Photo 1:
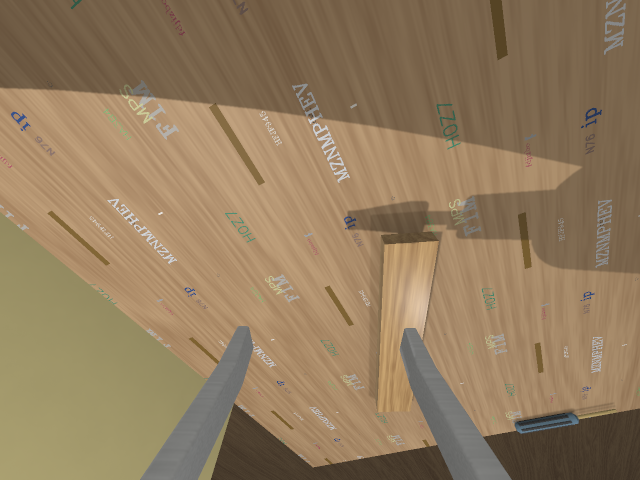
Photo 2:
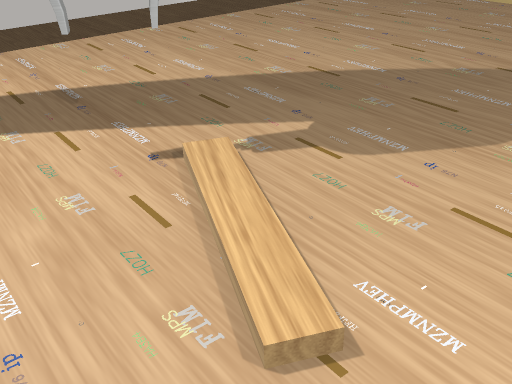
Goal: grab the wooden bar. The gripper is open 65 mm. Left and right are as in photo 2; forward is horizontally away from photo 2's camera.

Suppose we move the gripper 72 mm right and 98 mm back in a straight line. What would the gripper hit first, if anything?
Nothing
